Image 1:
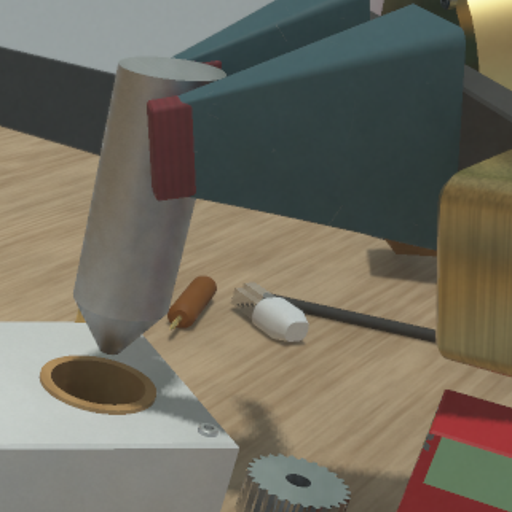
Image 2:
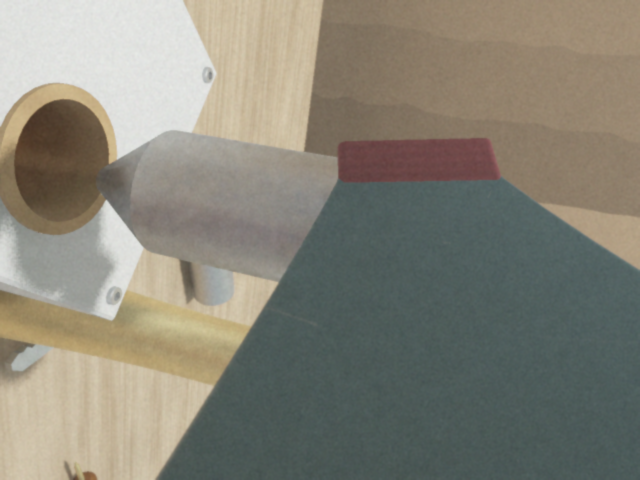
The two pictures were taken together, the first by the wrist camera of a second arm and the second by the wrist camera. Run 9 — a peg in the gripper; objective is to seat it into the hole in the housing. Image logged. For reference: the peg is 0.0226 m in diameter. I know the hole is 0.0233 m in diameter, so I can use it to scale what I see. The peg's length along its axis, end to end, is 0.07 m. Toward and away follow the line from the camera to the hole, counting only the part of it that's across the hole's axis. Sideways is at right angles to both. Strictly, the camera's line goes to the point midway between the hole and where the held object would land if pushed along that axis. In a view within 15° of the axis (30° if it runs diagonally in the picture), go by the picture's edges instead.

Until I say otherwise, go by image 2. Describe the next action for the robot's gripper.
Shift the peg 1.9 mm toward the top of the picture. Then slide it straight in.
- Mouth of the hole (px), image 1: (97, 381)
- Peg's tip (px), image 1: (109, 350)
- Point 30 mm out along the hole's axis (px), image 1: (121, 272)
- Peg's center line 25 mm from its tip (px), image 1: (130, 257)
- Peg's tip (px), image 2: (105, 179)
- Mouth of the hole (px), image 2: (67, 162)
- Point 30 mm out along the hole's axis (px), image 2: (211, 191)
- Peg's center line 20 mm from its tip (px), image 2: (201, 199)
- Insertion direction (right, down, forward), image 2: [-0.96, -0.21, 0.19]
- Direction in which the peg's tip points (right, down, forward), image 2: [-0.96, -0.20, 0.19]
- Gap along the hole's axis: 8.4 mm
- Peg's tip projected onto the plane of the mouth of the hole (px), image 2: (66, 172)
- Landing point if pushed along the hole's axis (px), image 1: (103, 379)
